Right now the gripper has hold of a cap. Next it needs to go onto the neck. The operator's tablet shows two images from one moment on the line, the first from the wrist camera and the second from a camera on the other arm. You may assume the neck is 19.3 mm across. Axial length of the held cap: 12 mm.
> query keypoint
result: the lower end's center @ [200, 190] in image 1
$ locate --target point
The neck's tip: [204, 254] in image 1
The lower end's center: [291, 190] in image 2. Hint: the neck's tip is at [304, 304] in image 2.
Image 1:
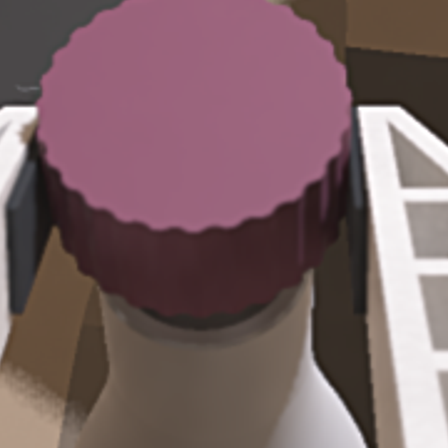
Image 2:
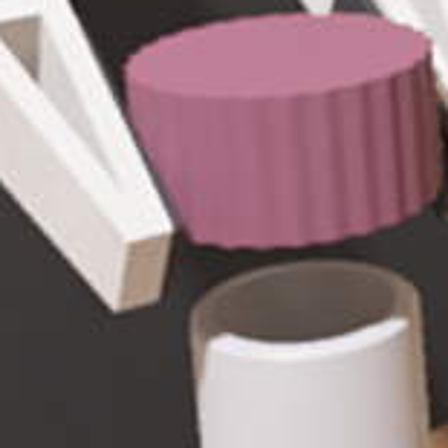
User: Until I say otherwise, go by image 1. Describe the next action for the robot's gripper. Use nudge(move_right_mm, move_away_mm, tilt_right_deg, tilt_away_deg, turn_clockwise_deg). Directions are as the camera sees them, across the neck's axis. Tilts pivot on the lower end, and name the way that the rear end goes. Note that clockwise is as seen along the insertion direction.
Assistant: nudge(0.0, 0.4, 0, 0, 0)
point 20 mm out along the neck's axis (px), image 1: [195, 112]
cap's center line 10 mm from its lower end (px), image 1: [194, 116]
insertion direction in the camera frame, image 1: [0.00, 0.69, 0.73]
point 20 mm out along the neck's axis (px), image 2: [284, 77]
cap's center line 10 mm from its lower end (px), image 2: [282, 75]
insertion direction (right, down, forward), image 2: [0.07, 0.97, 0.23]
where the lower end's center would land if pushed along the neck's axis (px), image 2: [301, 302]
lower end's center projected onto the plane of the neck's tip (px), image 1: [204, 258]
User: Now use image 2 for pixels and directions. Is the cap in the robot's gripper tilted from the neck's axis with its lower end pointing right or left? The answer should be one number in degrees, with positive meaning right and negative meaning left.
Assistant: 0
